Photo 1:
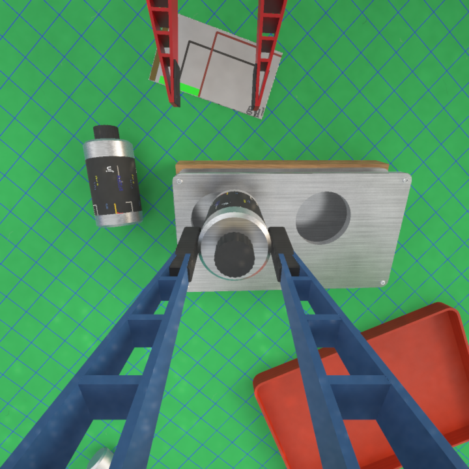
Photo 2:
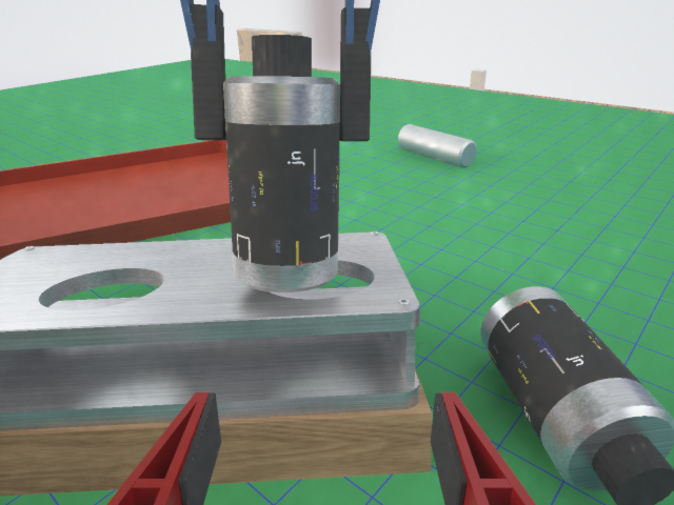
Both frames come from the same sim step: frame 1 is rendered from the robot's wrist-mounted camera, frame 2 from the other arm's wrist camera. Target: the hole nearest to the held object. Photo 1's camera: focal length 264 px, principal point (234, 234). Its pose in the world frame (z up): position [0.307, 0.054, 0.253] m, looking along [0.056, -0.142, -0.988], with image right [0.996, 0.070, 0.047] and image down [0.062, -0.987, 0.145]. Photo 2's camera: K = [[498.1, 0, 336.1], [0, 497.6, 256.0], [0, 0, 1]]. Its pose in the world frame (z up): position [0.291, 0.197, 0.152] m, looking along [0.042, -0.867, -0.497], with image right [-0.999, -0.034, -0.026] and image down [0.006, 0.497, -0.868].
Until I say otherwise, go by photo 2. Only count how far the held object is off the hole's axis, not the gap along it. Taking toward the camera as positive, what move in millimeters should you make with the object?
-5.4 mm
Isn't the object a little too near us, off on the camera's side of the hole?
Yes
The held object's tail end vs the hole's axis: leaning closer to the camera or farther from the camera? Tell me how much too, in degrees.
closer, 1°
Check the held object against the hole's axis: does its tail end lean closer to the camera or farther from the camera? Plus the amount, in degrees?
closer, 1°
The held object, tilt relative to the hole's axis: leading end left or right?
left
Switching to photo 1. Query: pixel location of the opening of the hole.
(219, 220)
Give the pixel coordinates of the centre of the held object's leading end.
(234, 214)
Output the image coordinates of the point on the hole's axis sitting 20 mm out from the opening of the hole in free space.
(219, 229)
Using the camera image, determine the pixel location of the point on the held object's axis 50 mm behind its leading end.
(234, 236)
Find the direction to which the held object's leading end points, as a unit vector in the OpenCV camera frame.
[0.00, -0.33, 0.94]
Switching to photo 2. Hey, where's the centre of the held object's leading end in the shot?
(286, 274)
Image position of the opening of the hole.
(317, 277)
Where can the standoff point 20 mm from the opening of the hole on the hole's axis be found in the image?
(315, 226)
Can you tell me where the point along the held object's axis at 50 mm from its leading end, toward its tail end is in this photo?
(283, 136)
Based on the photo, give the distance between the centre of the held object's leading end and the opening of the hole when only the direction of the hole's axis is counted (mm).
3.7 mm
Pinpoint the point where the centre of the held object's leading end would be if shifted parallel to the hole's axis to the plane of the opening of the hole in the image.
(287, 284)
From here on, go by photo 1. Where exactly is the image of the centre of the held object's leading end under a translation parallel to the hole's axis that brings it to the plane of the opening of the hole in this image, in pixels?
(234, 212)
